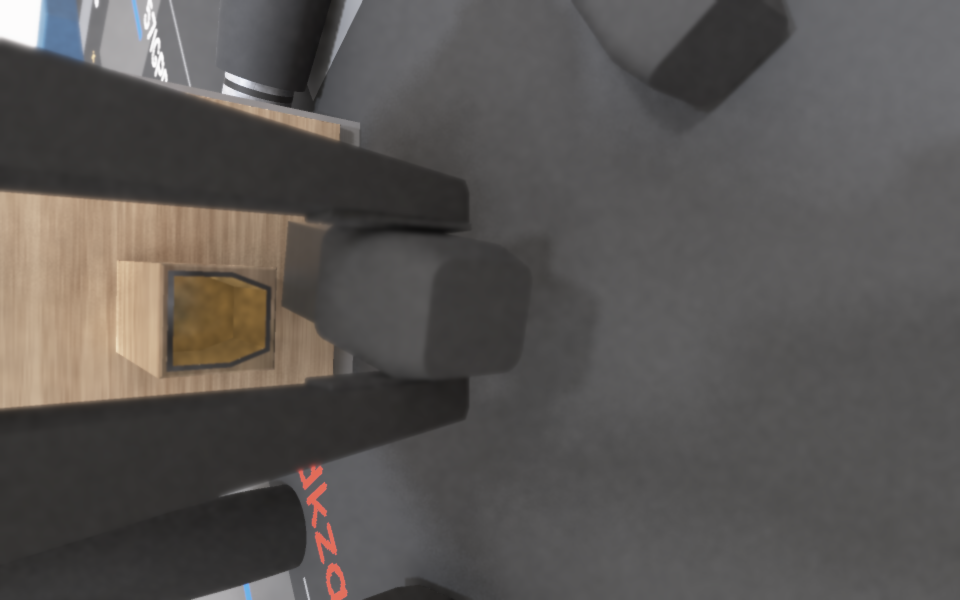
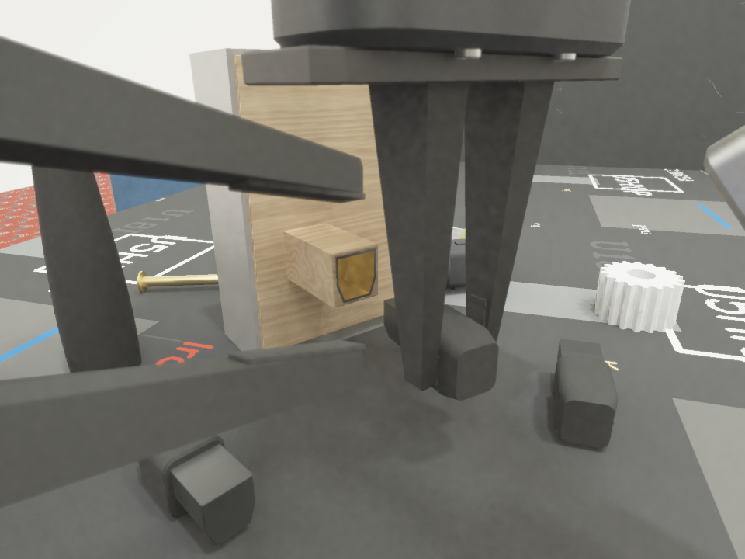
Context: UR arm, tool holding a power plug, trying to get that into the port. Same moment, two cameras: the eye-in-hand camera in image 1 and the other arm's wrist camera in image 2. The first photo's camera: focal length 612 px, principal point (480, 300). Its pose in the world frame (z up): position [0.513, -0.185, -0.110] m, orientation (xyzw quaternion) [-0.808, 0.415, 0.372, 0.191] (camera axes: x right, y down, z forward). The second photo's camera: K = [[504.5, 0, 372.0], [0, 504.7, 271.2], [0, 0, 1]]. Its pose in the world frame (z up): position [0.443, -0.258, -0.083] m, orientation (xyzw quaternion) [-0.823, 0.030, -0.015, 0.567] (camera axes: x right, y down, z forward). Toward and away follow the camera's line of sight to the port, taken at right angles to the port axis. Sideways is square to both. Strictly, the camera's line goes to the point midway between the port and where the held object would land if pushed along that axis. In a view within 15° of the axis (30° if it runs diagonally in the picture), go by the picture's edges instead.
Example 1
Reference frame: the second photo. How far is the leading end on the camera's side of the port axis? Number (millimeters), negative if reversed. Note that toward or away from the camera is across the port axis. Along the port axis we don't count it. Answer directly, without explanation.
-15.5
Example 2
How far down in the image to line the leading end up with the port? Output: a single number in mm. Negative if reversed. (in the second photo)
-4.5
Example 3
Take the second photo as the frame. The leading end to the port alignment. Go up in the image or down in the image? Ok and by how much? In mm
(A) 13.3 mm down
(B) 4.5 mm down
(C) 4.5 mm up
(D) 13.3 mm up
C
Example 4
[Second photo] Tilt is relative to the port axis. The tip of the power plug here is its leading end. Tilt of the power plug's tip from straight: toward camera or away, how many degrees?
Away, 6°
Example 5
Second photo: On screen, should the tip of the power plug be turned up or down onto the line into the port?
down
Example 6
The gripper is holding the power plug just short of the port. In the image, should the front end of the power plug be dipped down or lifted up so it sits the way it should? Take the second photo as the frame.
down
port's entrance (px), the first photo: (221, 320)
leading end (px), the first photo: (325, 265)
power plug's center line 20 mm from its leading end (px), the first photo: (389, 287)
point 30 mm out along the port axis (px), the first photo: (297, 339)
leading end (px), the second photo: (400, 314)
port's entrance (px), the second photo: (356, 276)
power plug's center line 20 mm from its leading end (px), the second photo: (434, 340)
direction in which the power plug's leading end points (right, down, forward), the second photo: [-0.47, -0.31, 0.83]
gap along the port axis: 11.5 mm
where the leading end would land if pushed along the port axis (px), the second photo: (380, 303)
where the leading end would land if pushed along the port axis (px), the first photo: (296, 264)
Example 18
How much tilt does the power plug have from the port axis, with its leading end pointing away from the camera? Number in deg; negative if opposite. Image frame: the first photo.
-1
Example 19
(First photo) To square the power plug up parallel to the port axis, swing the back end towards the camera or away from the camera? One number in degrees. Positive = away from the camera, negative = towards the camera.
-1
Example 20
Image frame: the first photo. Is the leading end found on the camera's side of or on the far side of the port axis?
far side
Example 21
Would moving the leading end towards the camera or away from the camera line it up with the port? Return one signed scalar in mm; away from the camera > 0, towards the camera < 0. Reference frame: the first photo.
-11.5
